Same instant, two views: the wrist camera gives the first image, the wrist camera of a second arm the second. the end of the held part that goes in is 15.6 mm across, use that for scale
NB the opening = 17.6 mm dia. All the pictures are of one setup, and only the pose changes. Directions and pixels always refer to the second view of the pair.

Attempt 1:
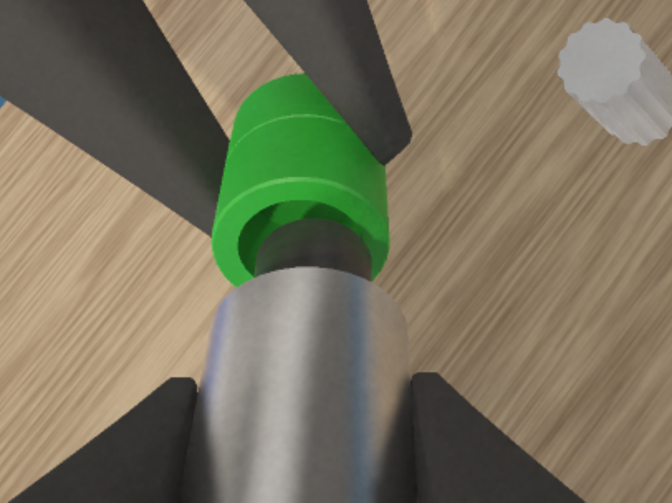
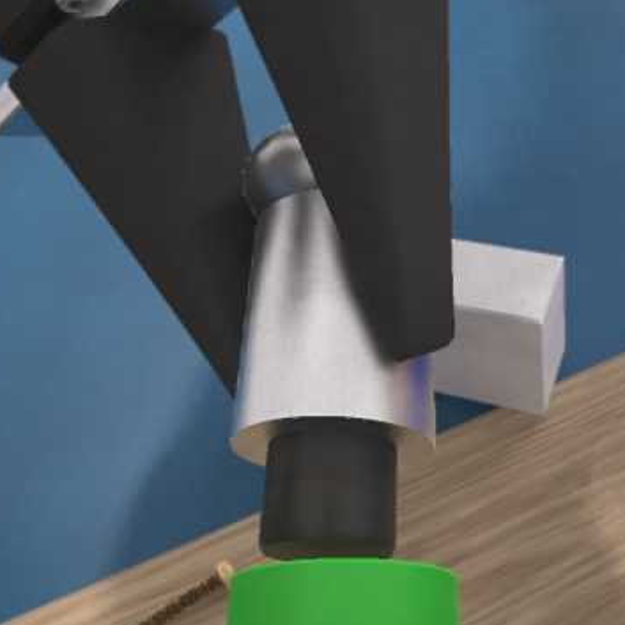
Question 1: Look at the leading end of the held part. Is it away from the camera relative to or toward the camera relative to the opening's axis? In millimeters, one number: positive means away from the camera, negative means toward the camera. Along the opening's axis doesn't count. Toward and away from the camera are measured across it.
0.9
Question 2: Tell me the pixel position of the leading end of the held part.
(327, 553)
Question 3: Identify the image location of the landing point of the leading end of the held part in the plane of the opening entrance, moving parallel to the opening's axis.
(326, 579)
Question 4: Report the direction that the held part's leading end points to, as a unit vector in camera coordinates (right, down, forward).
[-0.01, 0.84, -0.54]

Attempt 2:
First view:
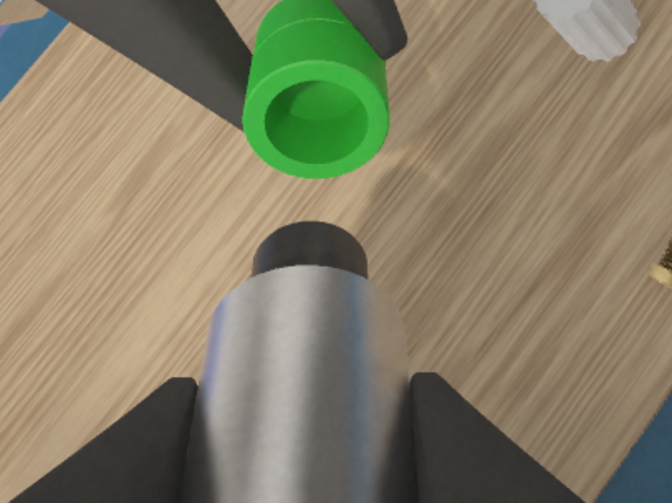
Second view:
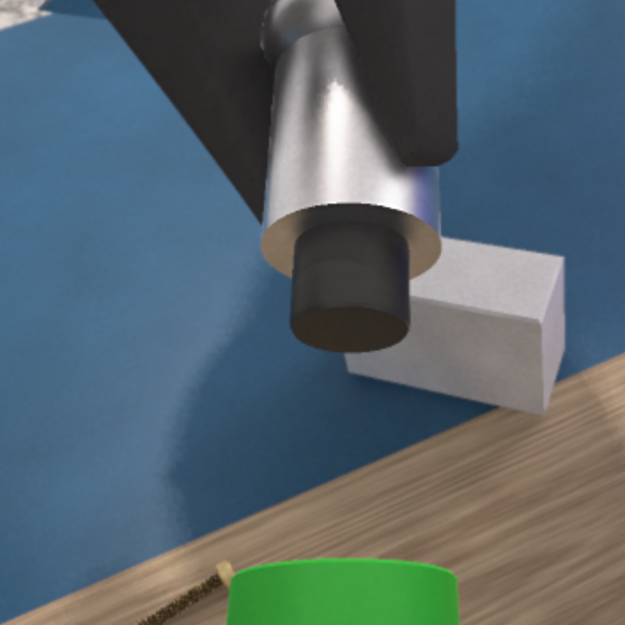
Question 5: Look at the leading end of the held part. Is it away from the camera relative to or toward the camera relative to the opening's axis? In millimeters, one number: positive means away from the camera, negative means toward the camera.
0.0
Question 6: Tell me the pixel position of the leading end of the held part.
(350, 331)
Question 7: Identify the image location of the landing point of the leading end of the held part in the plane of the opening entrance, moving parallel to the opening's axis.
(344, 578)
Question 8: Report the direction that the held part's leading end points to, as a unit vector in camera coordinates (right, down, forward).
[0.01, 0.85, -0.53]

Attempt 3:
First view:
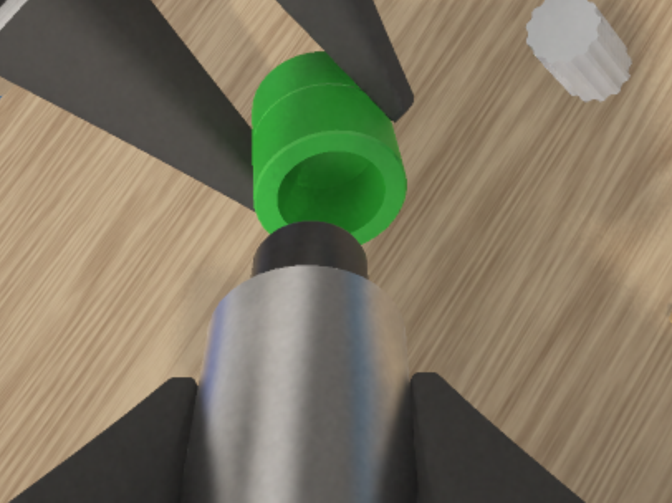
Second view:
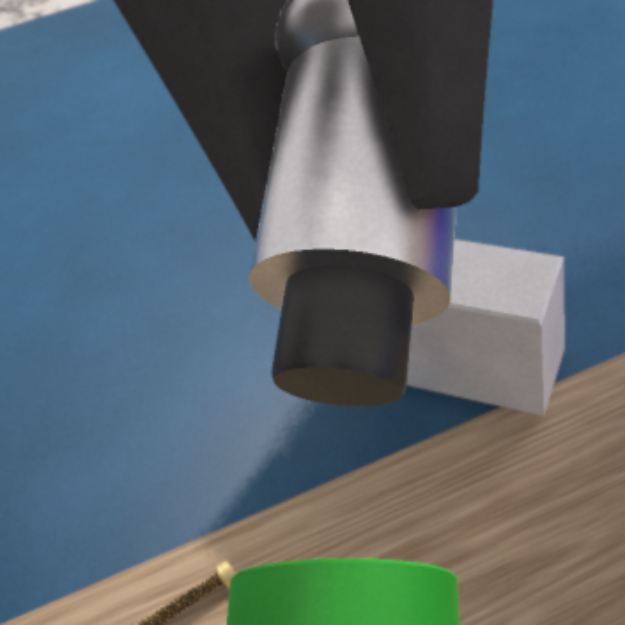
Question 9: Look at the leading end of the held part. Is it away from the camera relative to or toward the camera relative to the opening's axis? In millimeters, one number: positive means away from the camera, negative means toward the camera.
-7.5
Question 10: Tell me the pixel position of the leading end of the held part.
(338, 388)
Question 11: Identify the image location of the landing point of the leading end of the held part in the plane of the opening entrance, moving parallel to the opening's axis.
(333, 566)
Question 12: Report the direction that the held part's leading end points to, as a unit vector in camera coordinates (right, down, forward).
[-0.08, 0.87, -0.48]

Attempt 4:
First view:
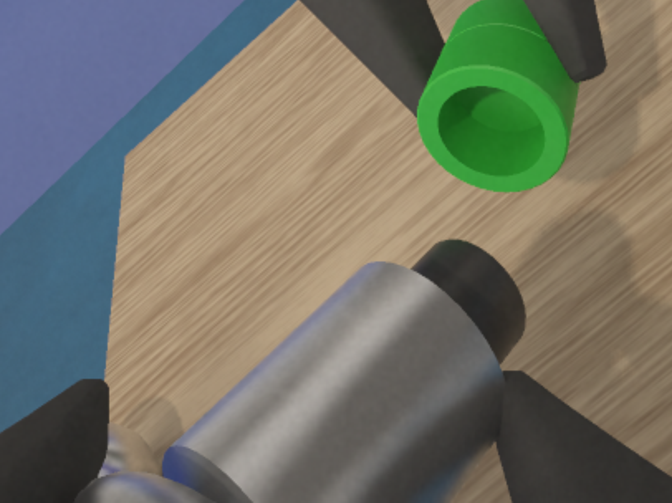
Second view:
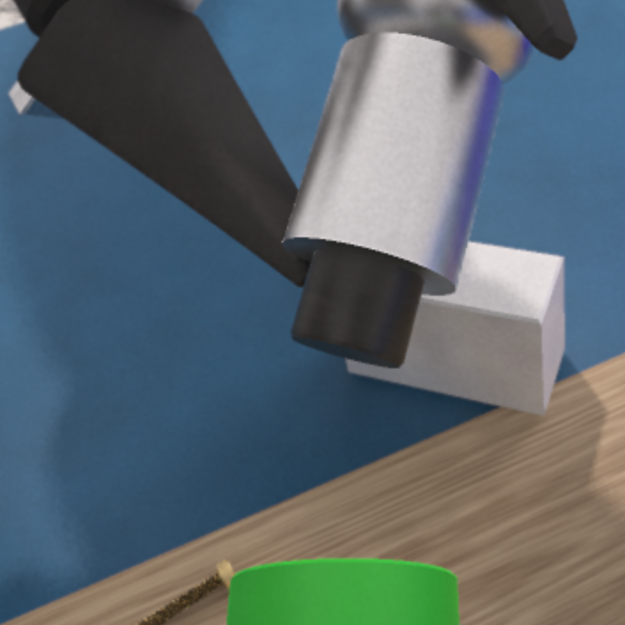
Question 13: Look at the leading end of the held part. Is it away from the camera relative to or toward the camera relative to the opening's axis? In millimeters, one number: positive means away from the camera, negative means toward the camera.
4.9
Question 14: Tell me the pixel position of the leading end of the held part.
(345, 353)
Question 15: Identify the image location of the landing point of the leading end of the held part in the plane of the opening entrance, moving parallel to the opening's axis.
(340, 585)
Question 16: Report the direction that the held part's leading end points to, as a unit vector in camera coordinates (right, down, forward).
[-0.25, 0.93, -0.28]
